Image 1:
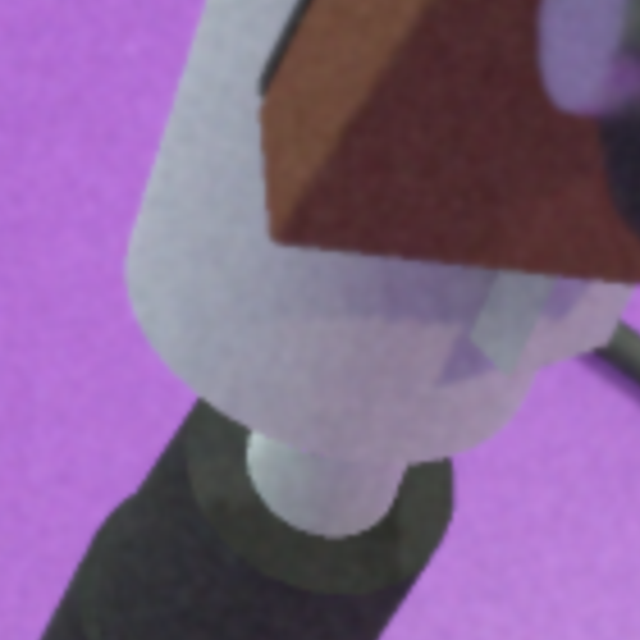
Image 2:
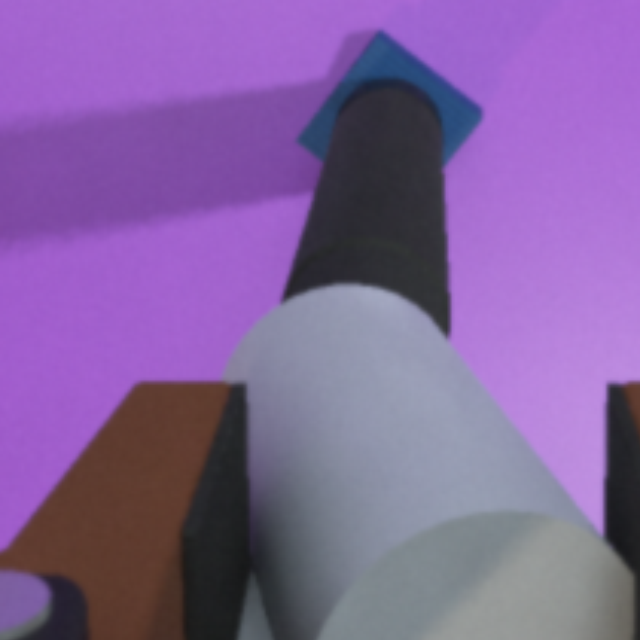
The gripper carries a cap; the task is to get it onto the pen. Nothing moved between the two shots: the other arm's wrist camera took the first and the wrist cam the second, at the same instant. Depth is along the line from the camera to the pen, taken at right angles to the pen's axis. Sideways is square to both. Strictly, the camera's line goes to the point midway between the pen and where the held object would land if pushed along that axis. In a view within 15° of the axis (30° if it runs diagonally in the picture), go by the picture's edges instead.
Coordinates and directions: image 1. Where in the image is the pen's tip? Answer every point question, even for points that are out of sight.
[393, 358]

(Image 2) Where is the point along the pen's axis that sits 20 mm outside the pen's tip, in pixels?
[334, 565]

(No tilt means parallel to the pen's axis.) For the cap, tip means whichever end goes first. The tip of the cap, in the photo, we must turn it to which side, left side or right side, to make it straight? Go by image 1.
left

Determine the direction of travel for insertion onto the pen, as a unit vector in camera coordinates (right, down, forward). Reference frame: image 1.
[-0.34, 0.48, 0.81]

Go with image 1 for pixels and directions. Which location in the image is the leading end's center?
[331, 313]

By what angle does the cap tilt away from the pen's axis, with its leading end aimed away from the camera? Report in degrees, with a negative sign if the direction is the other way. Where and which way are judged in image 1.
-13

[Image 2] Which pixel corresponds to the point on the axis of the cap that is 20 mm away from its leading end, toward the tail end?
[404, 528]

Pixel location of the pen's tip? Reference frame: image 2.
[350, 436]

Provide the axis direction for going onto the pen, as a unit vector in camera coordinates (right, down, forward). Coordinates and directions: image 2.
[0.00, -0.16, 0.99]

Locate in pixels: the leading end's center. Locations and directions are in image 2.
[339, 403]

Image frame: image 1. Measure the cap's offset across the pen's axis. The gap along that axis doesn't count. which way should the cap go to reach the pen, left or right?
right

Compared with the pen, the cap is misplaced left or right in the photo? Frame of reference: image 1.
Left

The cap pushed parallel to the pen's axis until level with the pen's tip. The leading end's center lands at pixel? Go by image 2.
[342, 382]

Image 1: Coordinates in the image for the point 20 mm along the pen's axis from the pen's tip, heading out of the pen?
[562, 101]

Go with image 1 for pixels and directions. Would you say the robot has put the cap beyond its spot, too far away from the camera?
No

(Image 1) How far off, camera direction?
2.8 mm too close to the camera.

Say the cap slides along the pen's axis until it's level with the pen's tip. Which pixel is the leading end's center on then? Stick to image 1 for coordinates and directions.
[302, 360]

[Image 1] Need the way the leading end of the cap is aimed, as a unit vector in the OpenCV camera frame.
[-0.31, 0.69, 0.66]
